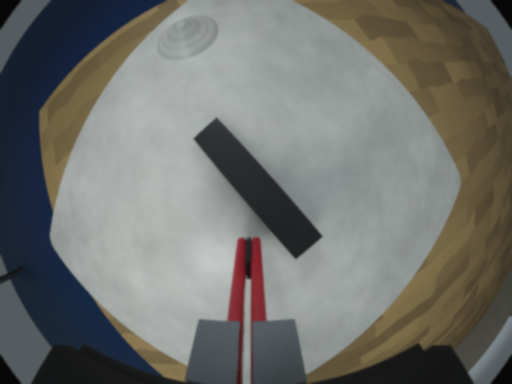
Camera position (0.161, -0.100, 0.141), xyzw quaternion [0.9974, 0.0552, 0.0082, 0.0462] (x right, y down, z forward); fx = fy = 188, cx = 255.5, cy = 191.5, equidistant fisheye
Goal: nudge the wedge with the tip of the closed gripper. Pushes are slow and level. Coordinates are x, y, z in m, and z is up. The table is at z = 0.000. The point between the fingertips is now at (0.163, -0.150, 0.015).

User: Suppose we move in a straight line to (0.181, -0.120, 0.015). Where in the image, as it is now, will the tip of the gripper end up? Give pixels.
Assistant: (279, 206)

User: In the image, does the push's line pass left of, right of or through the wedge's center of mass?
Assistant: Right of it

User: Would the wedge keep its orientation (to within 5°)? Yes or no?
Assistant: No

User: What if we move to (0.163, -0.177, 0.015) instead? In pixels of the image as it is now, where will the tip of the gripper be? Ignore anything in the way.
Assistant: (245, 276)

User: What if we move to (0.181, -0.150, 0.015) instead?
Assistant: (273, 247)

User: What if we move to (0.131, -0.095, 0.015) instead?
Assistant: (211, 162)

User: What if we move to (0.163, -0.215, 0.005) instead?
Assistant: (242, 305)
